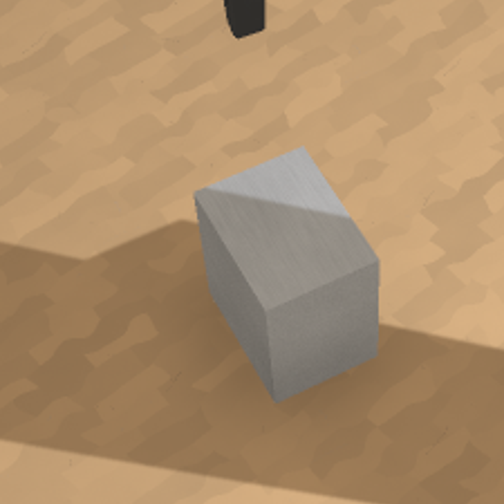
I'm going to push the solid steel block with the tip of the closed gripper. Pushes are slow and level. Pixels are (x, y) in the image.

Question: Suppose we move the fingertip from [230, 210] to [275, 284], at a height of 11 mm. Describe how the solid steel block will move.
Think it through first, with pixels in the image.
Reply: In the image, it goes mostly down.
The center of mass is at [289, 277]. Projected to the push's height, it's at [291, 310].
The push's line passes through the center of mass.
Pushing down, through the center of mass, slides it with almost no turn.
Answer: It slides along with almost no turn.
